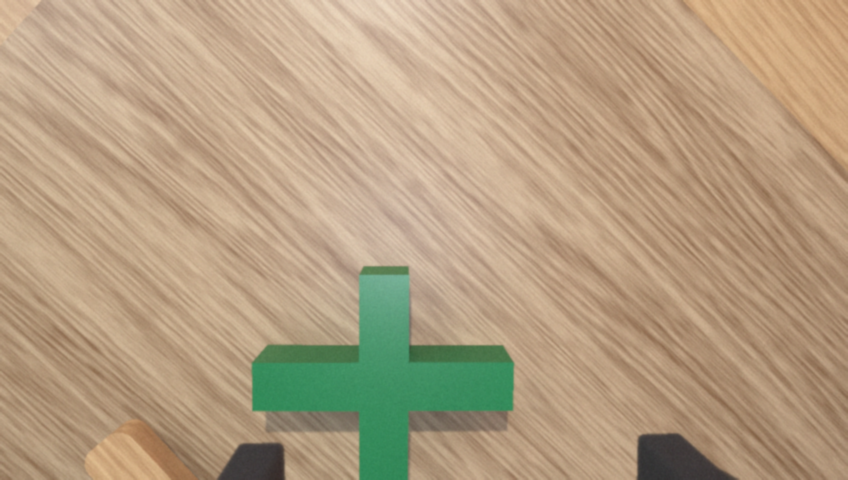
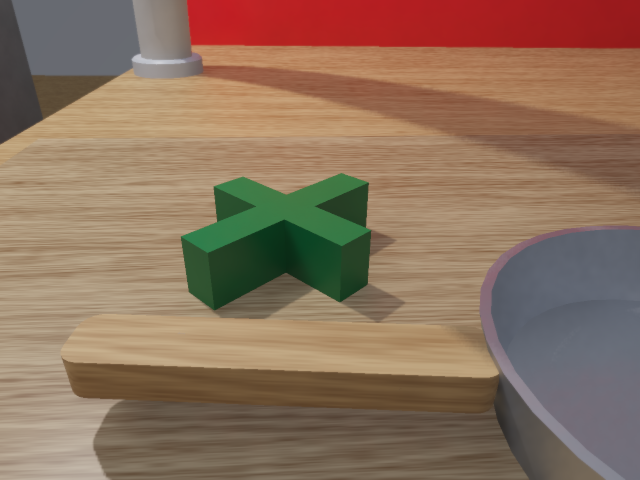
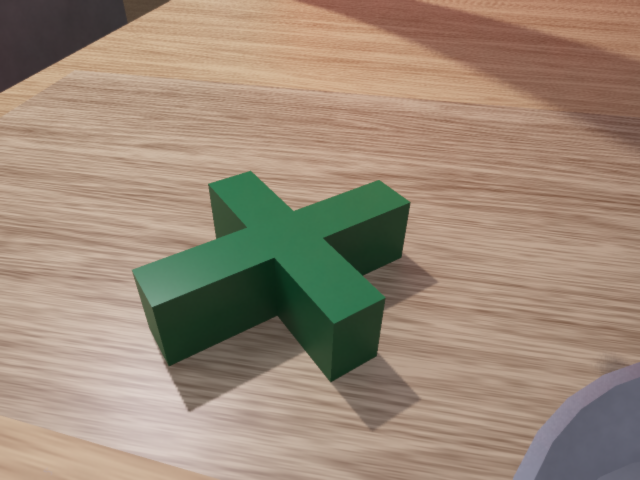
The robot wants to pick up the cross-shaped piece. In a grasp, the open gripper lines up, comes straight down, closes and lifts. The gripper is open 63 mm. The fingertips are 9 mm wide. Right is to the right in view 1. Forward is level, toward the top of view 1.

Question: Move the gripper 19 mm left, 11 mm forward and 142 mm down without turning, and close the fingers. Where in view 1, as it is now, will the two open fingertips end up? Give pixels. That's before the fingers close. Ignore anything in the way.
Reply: (302, 287) and (459, 285)

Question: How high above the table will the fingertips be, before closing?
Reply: 16 mm

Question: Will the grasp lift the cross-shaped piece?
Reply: Yes.
